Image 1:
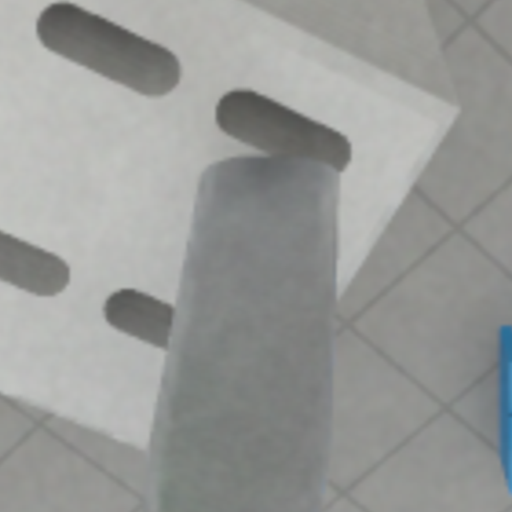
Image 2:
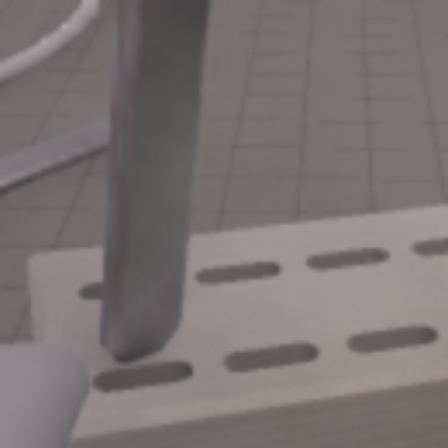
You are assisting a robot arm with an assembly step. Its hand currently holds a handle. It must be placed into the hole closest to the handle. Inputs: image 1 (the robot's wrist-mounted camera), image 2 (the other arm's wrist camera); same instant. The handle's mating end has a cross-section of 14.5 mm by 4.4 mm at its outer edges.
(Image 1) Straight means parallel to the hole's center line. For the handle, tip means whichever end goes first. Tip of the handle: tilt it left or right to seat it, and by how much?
Left by 5.6°
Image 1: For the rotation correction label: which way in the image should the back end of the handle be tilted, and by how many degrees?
Right, 5.6°
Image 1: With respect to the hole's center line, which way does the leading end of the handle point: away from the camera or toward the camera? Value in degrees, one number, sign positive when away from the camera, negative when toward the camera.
4.9
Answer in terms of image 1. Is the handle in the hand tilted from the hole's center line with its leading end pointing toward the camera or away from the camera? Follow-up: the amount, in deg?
away, 4.9°
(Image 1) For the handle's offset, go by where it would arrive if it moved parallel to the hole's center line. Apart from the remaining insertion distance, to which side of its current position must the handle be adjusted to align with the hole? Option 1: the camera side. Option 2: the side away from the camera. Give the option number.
1
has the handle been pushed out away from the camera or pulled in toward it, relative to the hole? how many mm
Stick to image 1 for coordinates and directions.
pushed out away from the camera, 2.4 mm
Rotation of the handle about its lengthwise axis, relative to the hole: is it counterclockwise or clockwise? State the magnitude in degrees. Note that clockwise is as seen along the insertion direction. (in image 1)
counterclockwise, 30.1°
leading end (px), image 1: (271, 166)
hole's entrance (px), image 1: (284, 133)
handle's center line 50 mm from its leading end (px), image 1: (244, 403)
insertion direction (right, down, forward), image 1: [-0.05, -0.60, 0.80]
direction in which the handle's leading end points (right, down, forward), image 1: [0.06, -0.54, 0.84]
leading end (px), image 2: (140, 353)
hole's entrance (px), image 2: (143, 376)
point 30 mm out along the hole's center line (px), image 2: (127, 205)
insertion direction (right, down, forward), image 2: [-0.02, 0.86, 0.51]
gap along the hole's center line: 2.3 mm
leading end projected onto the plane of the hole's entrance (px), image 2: (141, 365)
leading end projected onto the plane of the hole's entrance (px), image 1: (269, 156)
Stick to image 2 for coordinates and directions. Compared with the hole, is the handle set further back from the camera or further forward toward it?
Further back
